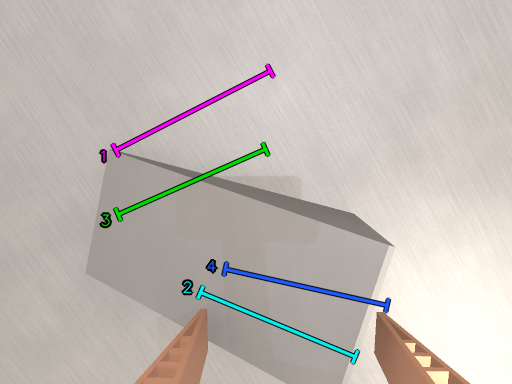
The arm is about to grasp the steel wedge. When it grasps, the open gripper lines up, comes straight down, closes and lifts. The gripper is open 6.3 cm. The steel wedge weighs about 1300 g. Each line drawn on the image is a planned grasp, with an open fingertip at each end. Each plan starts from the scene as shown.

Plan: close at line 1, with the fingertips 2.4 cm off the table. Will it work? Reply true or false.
false

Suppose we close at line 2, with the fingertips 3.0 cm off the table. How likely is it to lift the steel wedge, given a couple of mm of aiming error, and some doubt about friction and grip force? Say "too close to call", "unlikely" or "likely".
unlikely
